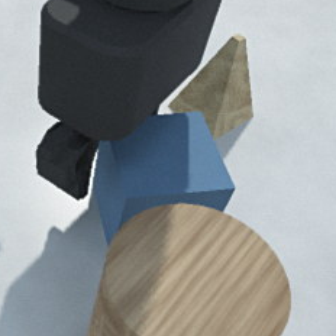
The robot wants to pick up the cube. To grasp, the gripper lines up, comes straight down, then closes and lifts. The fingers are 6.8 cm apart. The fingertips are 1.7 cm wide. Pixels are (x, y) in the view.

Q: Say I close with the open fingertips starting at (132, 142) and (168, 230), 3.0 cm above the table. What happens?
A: It's held firmly, and lifts cleanly.
